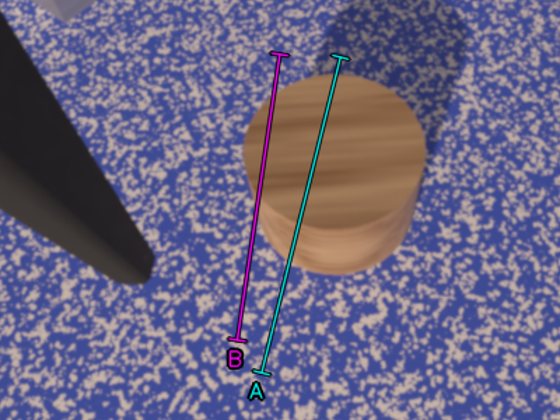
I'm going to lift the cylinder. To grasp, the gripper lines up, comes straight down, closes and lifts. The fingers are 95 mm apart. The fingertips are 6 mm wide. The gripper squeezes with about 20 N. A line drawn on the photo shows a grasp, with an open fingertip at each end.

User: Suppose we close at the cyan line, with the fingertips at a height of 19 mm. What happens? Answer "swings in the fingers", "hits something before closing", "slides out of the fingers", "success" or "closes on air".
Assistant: success
